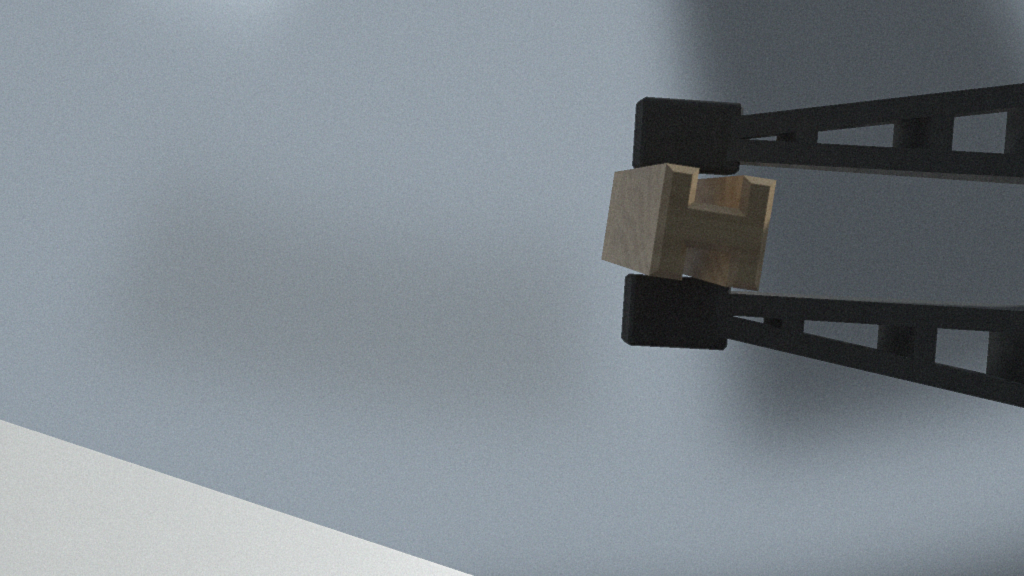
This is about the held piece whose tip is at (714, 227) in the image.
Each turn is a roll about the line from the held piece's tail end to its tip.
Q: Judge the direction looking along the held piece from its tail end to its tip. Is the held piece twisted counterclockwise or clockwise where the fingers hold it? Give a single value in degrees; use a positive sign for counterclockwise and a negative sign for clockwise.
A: 5

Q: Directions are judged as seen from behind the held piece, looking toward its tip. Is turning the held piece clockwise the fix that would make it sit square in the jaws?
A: Yes

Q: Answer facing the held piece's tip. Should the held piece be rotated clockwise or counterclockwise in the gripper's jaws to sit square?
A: Counterclockwise
